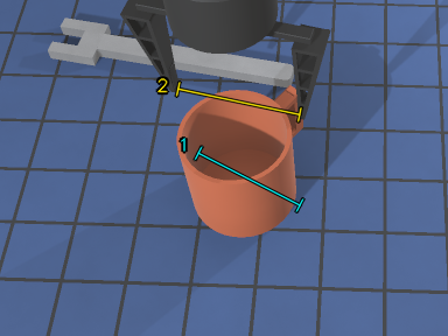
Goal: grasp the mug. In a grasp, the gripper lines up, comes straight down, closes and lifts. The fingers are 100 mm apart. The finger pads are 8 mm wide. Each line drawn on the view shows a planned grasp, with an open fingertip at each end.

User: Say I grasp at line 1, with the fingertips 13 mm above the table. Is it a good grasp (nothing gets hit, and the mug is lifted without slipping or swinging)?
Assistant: Yes.
